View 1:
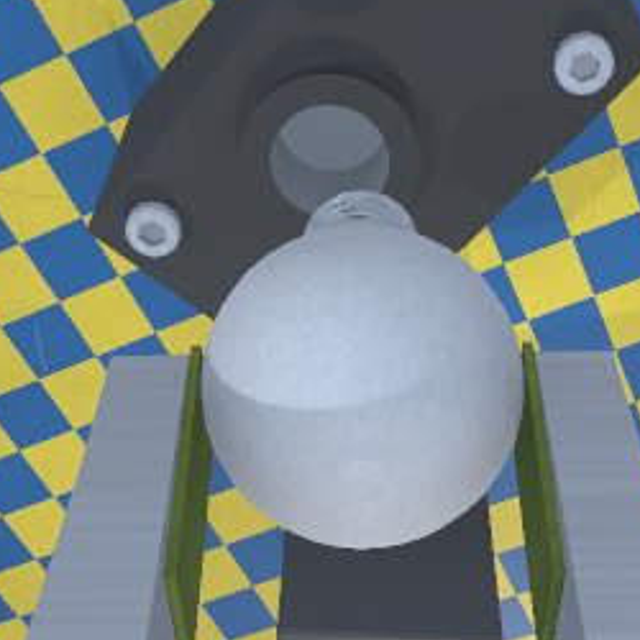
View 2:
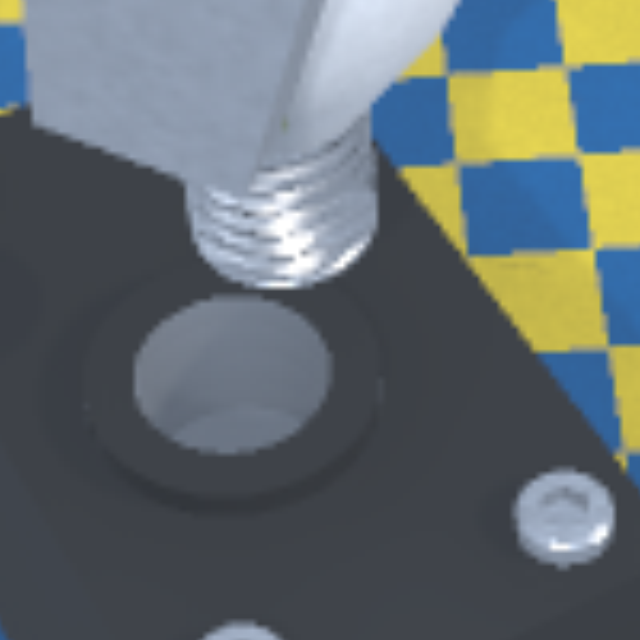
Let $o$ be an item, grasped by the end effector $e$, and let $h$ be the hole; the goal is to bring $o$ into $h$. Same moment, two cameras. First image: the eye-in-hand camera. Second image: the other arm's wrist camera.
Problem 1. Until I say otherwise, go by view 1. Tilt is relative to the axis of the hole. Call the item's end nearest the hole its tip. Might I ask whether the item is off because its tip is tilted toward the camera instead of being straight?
No

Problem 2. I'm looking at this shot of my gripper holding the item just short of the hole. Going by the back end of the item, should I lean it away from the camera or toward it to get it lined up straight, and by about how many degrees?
Away from the camera, 2°

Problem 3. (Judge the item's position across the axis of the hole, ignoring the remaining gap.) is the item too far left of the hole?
no

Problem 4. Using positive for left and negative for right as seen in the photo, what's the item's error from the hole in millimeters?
-3.5 mm

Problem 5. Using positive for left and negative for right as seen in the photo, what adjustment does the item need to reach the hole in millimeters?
+3.5 mm

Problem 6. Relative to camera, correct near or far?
Near
